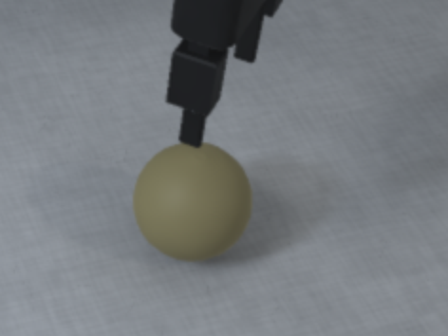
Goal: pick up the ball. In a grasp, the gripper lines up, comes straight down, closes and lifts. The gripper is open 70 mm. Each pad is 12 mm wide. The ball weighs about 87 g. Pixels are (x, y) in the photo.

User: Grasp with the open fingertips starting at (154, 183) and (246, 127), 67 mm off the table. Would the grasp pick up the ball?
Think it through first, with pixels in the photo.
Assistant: Way in: clear.
Between the pads: nothing. They close 2 mm short of it.
Answer: No.
